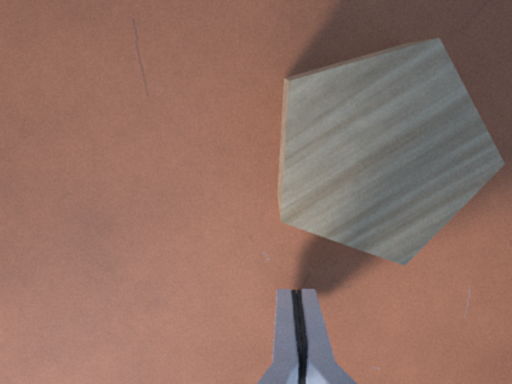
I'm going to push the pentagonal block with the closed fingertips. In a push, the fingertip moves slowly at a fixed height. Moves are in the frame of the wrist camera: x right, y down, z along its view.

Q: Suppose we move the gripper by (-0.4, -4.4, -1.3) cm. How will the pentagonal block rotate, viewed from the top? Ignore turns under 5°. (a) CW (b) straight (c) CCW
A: a

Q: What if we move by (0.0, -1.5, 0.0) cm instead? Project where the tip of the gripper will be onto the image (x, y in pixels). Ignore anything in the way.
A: (295, 260)
